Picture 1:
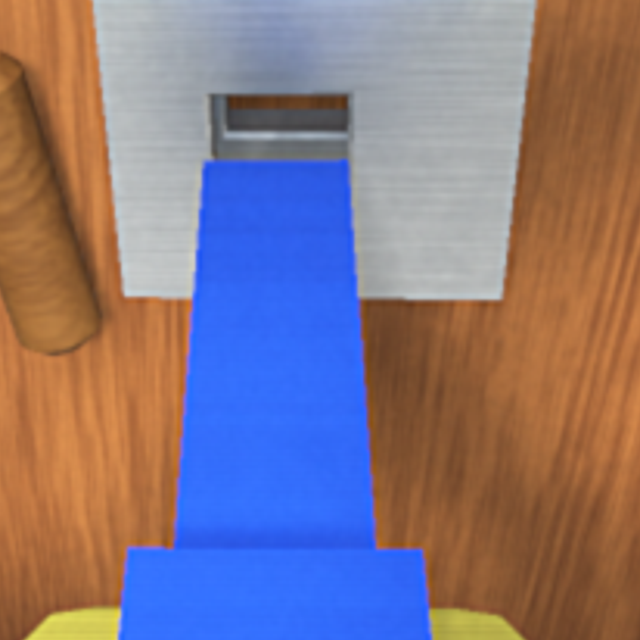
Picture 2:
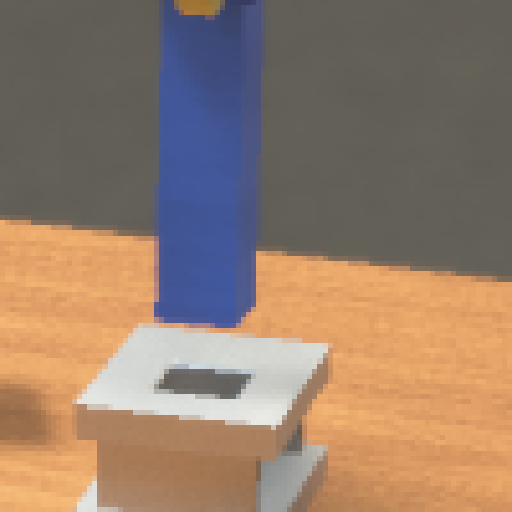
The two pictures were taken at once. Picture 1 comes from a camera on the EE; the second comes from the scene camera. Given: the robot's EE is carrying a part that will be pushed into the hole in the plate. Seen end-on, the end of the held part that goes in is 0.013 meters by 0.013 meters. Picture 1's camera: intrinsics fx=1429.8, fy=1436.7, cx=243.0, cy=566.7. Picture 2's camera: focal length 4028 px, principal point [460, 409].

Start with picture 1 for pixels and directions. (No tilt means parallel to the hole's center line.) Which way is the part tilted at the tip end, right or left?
Left
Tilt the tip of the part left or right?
Right
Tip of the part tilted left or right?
Left
